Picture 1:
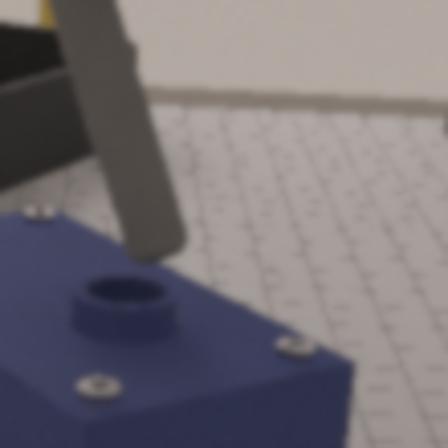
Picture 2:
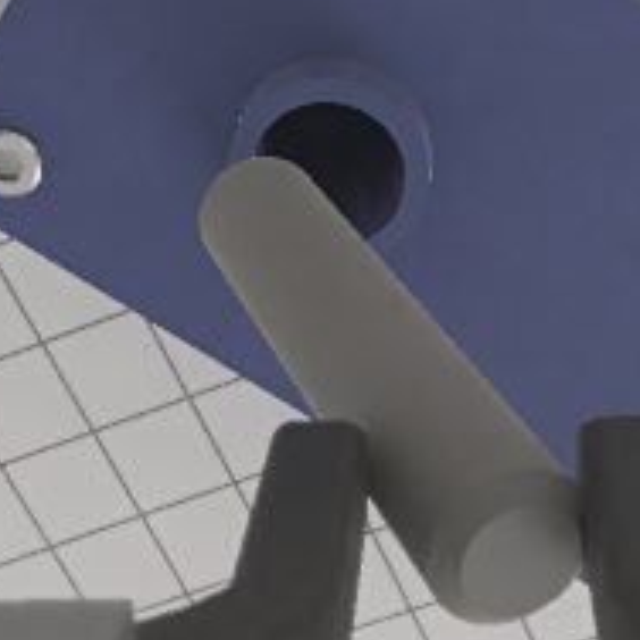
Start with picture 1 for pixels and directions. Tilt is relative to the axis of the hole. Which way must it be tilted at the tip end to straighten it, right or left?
left

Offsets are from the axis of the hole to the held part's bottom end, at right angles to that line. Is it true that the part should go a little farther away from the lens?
Yes

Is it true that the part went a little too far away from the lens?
No

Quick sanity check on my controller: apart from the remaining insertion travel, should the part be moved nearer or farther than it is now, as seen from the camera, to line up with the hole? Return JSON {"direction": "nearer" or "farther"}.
{"direction": "farther"}

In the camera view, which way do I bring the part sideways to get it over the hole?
To the left

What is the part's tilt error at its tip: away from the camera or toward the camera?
The tip is off by 8.1° toward the camera.

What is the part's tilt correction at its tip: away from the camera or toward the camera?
The tip needs 8.1° away from the camera.

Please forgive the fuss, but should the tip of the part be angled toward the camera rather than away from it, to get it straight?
No
